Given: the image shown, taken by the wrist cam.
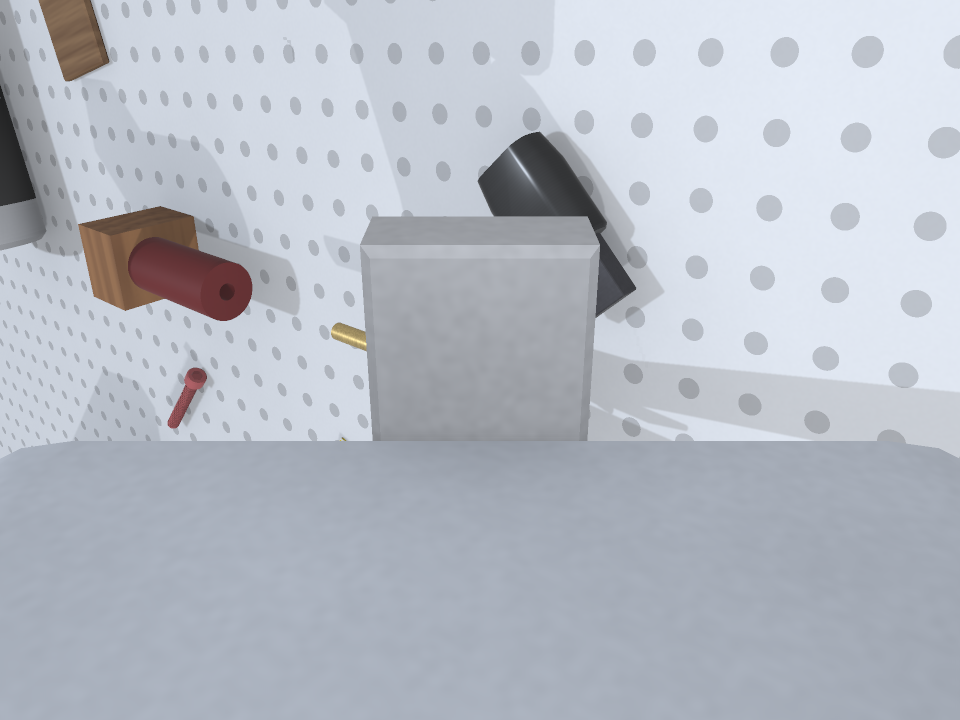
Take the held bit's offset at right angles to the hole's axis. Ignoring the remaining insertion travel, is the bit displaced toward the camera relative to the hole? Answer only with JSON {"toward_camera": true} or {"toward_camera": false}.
{"toward_camera": false}
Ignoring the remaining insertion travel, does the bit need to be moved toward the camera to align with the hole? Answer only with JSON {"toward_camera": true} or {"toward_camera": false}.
{"toward_camera": true}
